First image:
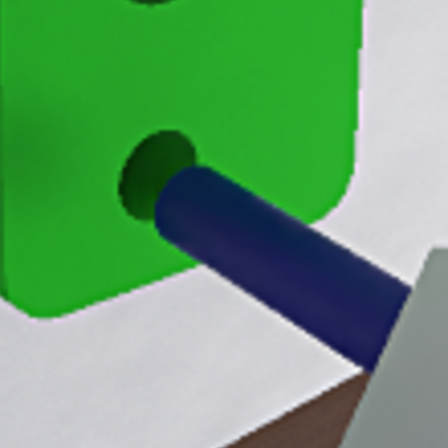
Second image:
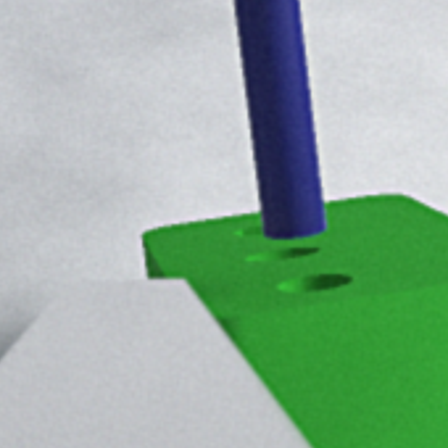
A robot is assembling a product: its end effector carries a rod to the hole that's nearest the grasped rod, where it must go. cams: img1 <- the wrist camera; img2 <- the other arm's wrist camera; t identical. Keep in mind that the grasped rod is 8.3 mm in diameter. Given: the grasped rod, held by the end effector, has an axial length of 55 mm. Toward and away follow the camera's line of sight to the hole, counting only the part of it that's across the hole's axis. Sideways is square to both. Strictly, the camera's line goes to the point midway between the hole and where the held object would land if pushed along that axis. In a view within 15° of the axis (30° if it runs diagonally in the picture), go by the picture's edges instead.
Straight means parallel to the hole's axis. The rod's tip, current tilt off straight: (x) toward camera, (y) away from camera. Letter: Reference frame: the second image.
y
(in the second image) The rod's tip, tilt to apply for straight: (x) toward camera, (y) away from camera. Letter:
x
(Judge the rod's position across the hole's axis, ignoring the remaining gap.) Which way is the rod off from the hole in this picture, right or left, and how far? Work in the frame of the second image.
Left, 2 mm
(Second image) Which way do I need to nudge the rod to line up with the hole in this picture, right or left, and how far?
Right, 2 mm
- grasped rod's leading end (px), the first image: (188, 203)
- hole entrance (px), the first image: (159, 175)
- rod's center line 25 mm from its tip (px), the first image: (361, 311)
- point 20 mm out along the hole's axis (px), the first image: (288, 241)
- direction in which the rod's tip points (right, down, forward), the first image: [-0.74, -0.30, 0.61]
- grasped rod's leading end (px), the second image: (295, 231)
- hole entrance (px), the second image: (315, 283)
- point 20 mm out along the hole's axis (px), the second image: (296, 132)
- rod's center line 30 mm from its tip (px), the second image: (266, 2)
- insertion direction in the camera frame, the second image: [0.13, 0.98, 0.13]
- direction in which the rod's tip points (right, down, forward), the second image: [0.14, 0.97, 0.20]
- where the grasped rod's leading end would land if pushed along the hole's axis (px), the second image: (301, 285)
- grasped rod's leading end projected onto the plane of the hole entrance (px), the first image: (144, 181)
